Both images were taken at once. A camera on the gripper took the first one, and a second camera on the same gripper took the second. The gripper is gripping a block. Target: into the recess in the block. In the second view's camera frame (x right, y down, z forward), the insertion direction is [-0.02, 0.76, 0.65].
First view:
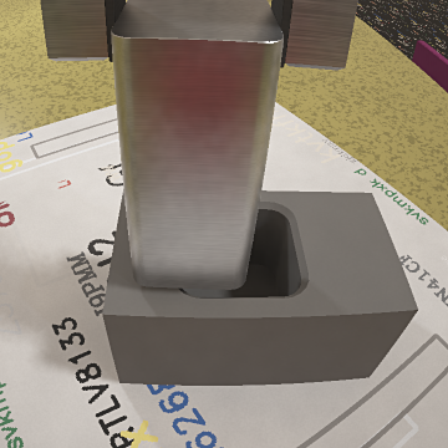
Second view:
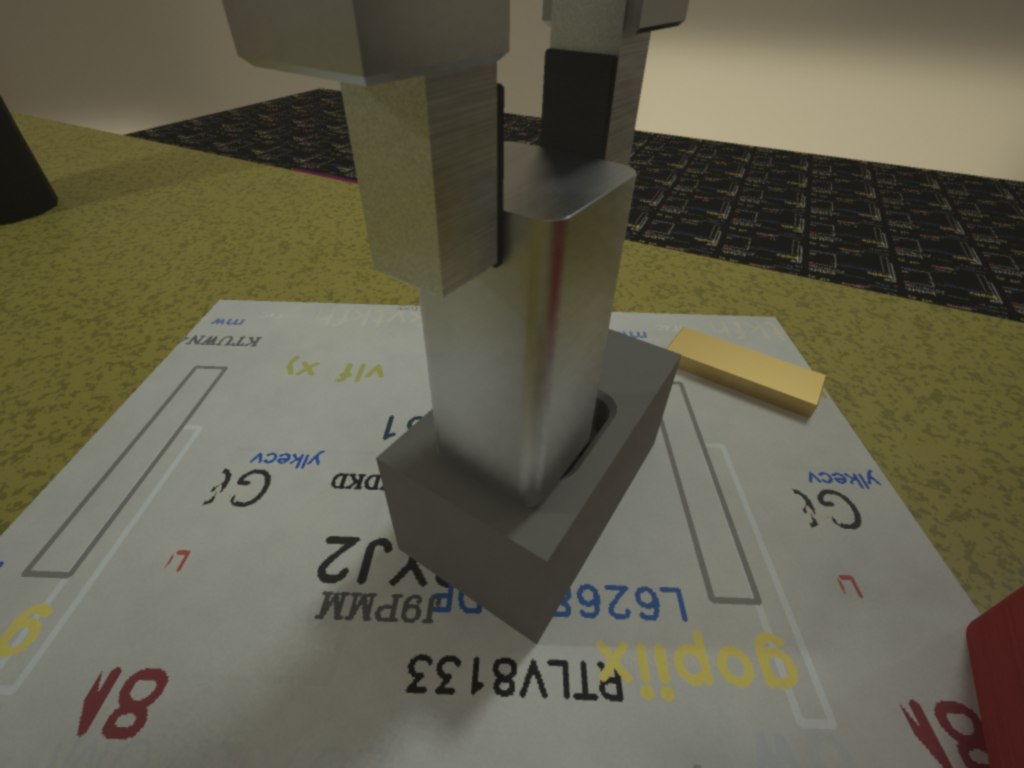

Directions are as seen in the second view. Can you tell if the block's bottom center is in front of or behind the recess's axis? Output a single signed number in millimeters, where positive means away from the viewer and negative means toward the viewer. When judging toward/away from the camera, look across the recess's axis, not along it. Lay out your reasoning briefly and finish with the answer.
The second view: bottom at [514, 442], recess at [535, 412]
The first view: bottom at [190, 245], recess at [238, 245]
Let g be the gap along the axis, d the offset away from the second view's camera, and s the offset to the right in the second view
s ≈ -5.5 mm
In the second view it looks -9.0 mm out along the axis: 0.71 g + 0.7 d + 0.02 s = -9.0
In the first view it looks -15.1 mm across the axis (right is positive): 0.76 d + 0.65 s = -15.1
Solving: g = 2.4 mm, d = -15.2 mm
So: -15.2
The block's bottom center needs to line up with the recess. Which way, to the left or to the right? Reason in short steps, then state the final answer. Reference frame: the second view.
Bottom at [514, 442], recess at [535, 412]
Gap along the axis ≈ 2.3 mm
Pushed straight in, it lands at [514, 448]
Its miss has a component of 18.4 px to the left
Scale that way ≈ 3.32 px/mm
Offset = 18.4 / 3.32 = 5.5 mm
So: right
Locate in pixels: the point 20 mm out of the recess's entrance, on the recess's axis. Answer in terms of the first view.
[245, 199]
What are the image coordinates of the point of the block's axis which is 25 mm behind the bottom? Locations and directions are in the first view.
[192, 185]
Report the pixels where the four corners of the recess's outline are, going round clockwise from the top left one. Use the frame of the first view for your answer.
[180, 203], [287, 205], [306, 292], [177, 292]
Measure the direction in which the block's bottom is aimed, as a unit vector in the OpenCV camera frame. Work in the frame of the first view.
[-0.02, 0.76, 0.65]
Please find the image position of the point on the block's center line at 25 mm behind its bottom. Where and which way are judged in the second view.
[517, 376]
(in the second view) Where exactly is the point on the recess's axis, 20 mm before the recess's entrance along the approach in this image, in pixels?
[538, 362]
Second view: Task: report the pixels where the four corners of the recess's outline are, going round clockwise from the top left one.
[446, 424], [516, 359], [618, 401], [559, 483]
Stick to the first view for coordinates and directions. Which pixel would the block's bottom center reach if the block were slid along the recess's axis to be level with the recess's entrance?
[190, 250]
